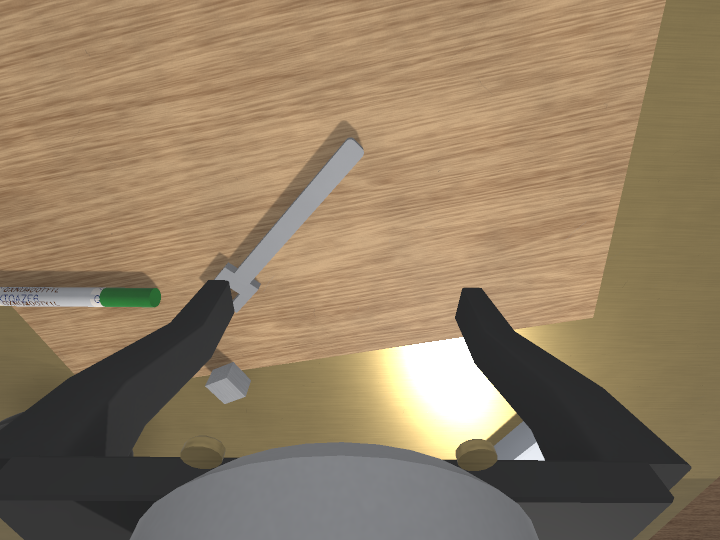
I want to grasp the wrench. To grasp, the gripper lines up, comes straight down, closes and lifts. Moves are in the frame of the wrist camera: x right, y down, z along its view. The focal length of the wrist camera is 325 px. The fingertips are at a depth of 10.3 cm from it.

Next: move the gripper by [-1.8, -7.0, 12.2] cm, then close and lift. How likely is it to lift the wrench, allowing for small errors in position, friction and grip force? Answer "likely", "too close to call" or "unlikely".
too close to call

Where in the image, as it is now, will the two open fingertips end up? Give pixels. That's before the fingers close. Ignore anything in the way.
[276, 180] and [380, 184]
